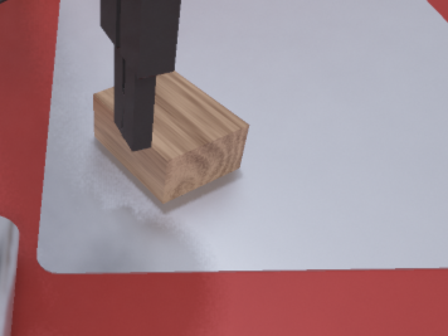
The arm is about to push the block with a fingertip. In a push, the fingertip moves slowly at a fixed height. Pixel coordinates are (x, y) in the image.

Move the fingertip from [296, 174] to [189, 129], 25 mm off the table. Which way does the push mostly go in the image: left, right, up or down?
left

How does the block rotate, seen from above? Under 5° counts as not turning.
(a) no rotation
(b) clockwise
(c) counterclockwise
a
